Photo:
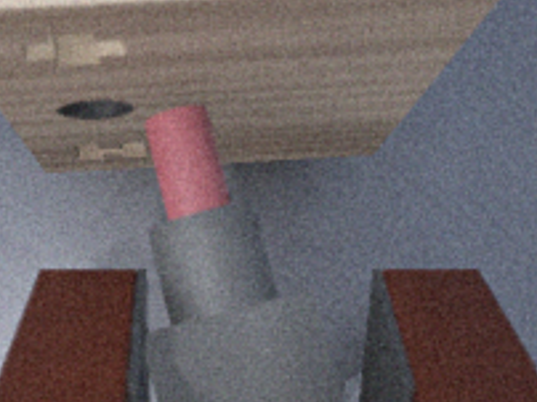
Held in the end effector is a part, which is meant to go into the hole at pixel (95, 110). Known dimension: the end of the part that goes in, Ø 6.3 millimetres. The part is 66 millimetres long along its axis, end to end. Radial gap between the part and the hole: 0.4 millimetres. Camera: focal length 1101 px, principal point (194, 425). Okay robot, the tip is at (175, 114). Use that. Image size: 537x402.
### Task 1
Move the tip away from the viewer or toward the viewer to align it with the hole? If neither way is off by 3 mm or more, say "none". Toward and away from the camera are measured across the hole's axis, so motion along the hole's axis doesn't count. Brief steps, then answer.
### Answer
Tip at (175, 114), hole at (95, 110)
Gap along the axis ≈ 2.2 mm
Pushed straight in, it lands at (174, 91)
Its miss has a component of 14.9 px toward the viewer
Scale that way ≈ 2.56 px/mm
Offset = 14.9 / 2.56 = 5.8 mm
Answer: Away
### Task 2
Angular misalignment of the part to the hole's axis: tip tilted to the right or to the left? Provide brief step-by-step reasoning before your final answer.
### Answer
Tip at (175, 114)
20 mm back along its center line: (226, 317)
If it were straight, that would be at (187, 323)
The difference has a component of 39.9 px to the right
At about 10.26 px/mm, that's 39.9 / 10.26 = 3.9 mm
Its back end leans asin(3.9 / 20) = 11° that way, so its tip points to the left
Answer: Left
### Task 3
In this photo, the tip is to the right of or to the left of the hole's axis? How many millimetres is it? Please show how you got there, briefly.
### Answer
Tip at (175, 114), hole at (95, 110)
Gap along the axis ≈ 2.2 mm
Pushed straight in, it lands at (174, 91)
Its miss has a component of 79.3 px to the right
Scale that way ≈ 10.15 px/mm
Offset = 79.3 / 10.15 = 7.8 mm
Answer: Right, 7.8 mm
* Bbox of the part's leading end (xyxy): [144, 104, 206, 124]
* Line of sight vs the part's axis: 79 degrees
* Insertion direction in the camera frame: [-0.06, -1.00, -0.04]
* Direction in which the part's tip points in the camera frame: [-0.25, -0.97, -0.08]
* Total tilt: 11 degrees
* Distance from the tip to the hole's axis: 9.7 mm
